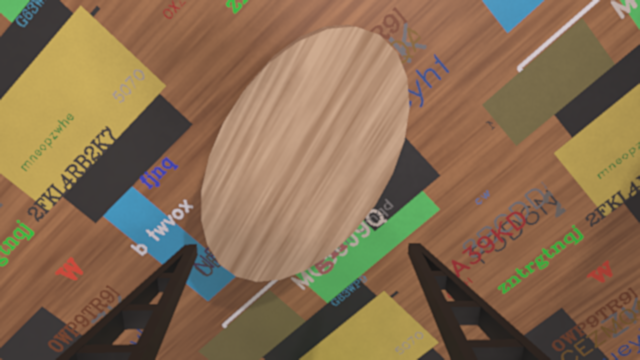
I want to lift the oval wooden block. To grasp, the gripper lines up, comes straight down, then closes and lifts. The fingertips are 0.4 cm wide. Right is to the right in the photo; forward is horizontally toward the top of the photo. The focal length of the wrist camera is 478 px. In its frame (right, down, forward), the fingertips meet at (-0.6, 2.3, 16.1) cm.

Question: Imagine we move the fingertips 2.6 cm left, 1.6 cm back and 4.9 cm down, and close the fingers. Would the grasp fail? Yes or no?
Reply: Yes

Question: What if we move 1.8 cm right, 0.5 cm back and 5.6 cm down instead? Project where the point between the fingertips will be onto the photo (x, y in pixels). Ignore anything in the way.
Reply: (344, 200)

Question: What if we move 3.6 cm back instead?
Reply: (305, 336)

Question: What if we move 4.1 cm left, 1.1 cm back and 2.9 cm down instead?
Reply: (202, 242)
